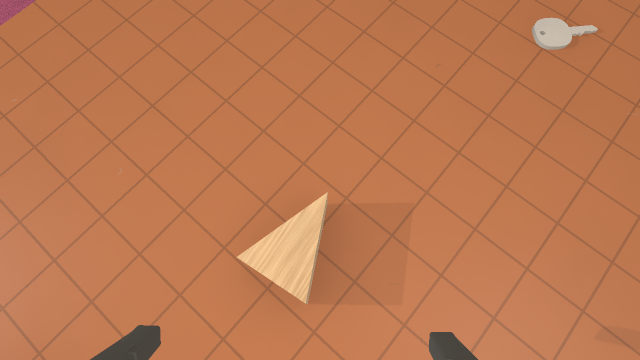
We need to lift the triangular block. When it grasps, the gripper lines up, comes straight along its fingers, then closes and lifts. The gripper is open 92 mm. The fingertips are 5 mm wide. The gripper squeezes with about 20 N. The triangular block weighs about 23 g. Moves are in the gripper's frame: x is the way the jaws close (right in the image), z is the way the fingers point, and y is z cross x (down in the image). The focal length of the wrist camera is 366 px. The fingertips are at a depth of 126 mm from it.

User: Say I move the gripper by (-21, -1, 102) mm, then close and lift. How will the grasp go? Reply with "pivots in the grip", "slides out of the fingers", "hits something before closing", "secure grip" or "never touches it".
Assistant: secure grip
